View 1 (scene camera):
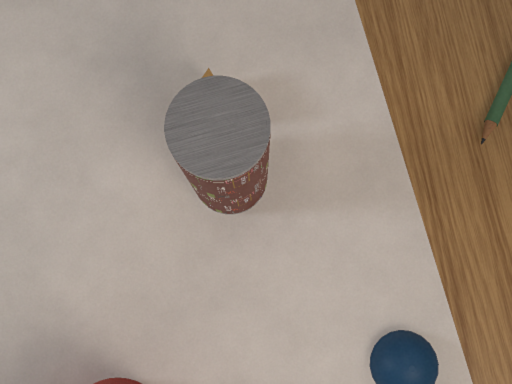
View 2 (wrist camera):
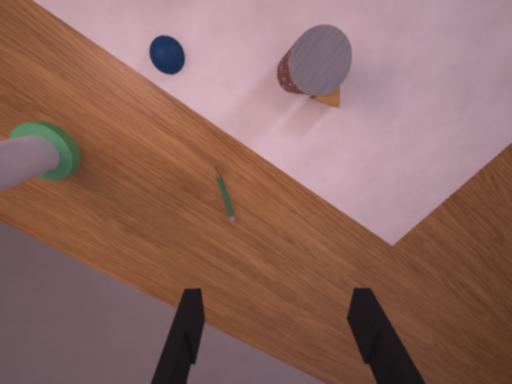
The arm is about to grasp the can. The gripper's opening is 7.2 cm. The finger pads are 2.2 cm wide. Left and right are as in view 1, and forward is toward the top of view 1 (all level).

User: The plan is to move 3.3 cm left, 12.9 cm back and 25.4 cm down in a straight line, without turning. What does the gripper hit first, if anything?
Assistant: Nothing
